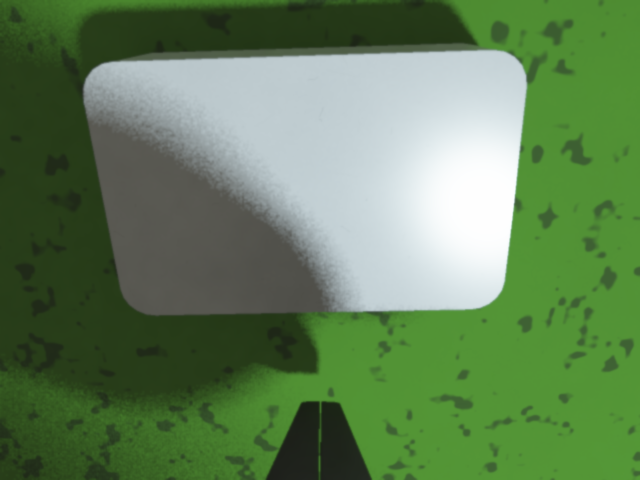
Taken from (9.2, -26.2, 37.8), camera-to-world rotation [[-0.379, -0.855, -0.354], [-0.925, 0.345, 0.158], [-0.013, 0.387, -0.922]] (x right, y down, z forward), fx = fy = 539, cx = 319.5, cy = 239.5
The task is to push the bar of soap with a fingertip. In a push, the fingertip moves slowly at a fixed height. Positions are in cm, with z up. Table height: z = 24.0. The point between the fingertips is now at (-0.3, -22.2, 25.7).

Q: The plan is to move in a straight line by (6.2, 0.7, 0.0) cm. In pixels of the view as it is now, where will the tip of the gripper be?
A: (195, 229)

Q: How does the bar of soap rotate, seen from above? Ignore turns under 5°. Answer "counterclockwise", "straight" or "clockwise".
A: clockwise
